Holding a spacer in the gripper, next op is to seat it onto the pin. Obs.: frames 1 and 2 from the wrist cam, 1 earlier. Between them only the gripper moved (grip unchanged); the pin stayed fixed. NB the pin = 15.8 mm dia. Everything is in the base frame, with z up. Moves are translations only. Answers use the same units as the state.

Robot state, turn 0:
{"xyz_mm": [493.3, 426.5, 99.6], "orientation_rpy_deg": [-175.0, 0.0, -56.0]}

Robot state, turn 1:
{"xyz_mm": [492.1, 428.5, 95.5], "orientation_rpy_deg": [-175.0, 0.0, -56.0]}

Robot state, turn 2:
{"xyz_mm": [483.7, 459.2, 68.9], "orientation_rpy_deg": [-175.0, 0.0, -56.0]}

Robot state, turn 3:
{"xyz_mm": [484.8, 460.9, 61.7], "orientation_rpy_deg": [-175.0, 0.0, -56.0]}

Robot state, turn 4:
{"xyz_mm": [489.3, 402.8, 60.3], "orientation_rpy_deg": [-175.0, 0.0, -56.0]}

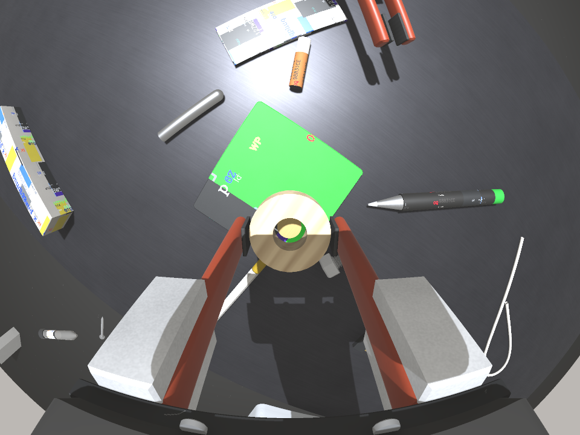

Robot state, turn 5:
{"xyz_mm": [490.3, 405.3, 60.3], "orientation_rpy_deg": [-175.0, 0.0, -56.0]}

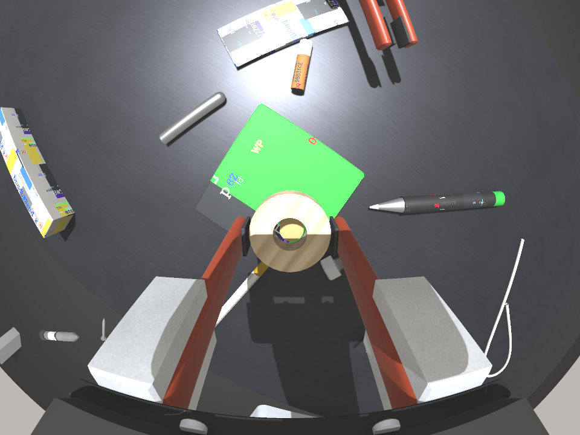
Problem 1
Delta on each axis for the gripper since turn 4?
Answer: [1.0, 2.5, 0.0]
